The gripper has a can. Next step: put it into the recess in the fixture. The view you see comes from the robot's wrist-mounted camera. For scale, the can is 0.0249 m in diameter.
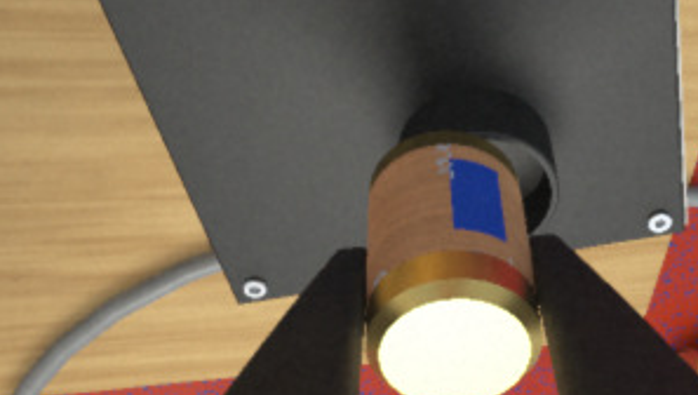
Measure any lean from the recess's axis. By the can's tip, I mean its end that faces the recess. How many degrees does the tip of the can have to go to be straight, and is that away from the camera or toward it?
2°, toward the camera
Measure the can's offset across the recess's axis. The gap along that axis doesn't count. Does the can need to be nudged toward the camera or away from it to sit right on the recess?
Away from it
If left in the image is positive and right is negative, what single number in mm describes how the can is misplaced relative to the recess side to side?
+5.9 mm
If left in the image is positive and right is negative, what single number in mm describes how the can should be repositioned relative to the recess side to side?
-5.9 mm
